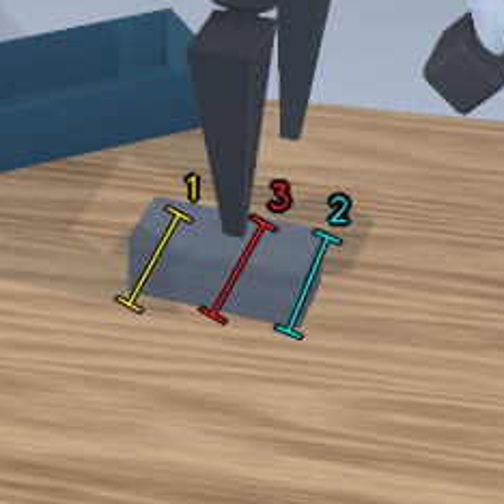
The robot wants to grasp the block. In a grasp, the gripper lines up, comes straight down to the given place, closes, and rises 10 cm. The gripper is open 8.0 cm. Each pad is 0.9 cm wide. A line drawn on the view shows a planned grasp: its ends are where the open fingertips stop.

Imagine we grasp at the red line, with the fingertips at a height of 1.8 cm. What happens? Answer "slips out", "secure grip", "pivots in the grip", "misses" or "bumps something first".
secure grip
